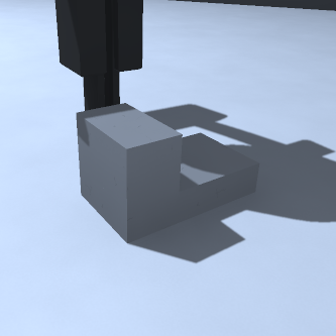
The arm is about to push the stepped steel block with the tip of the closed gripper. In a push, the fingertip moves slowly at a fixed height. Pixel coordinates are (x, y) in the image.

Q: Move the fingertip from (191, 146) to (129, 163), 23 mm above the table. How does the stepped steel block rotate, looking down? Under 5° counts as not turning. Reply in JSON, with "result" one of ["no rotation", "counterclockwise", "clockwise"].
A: {"result": "no rotation"}
